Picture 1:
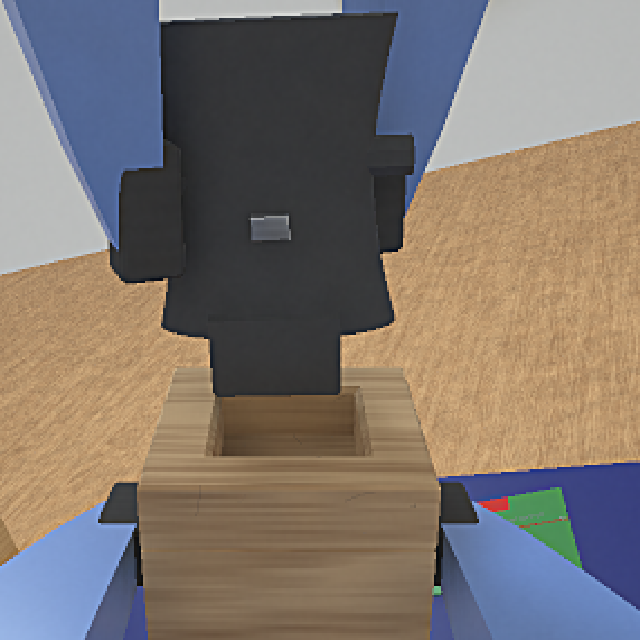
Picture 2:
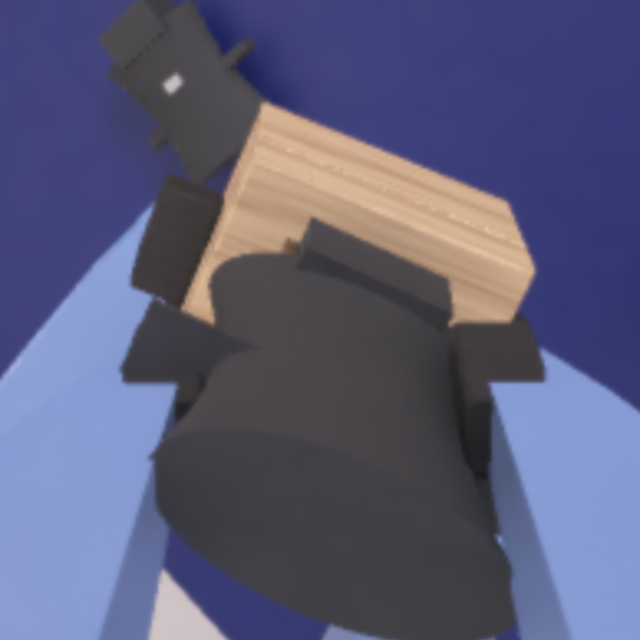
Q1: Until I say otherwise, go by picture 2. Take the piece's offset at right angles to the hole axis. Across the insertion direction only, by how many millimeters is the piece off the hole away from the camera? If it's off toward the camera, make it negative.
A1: -6.1 mm
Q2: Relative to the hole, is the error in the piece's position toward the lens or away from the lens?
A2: Toward the lens
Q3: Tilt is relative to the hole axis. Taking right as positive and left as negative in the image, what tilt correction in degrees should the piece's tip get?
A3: -2°
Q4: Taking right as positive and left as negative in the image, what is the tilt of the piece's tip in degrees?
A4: 2°
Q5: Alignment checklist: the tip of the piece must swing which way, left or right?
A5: left
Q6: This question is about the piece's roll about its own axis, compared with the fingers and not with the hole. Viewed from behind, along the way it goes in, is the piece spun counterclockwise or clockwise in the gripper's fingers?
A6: clockwise
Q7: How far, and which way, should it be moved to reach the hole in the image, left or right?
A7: 1.5 mm left
